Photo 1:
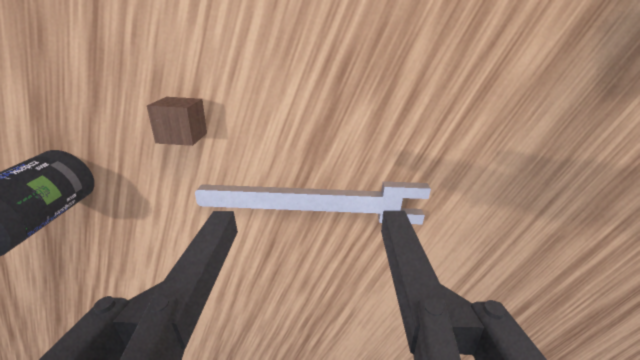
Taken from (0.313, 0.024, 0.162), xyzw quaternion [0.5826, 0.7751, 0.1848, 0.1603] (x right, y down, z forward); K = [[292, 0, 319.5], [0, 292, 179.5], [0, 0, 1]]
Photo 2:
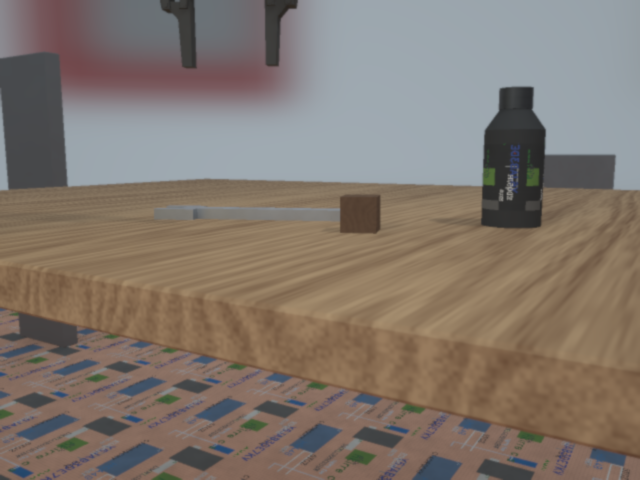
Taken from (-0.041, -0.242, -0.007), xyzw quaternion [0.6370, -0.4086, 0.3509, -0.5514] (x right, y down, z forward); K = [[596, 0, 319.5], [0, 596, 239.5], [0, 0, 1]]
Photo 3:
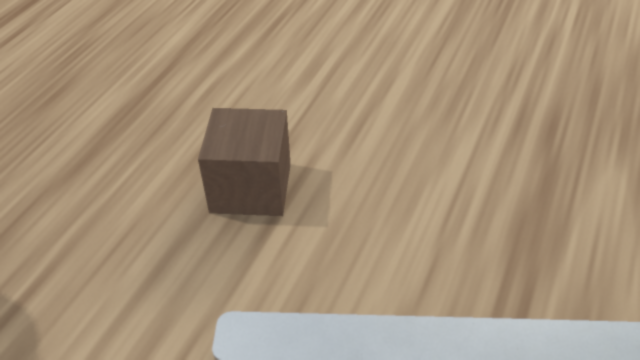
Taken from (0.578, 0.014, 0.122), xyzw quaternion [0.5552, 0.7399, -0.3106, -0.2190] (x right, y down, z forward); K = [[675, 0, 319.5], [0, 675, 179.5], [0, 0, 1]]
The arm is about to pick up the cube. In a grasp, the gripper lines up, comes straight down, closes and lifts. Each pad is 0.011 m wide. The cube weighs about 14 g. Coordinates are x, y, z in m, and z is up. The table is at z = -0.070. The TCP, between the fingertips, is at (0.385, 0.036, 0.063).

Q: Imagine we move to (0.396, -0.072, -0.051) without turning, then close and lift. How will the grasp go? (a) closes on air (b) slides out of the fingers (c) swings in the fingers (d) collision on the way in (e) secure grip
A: e

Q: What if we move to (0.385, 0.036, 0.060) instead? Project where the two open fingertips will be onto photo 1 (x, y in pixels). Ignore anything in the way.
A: (238, 217) and (380, 217)

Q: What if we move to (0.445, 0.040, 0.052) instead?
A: (234, 296) and (345, 297)
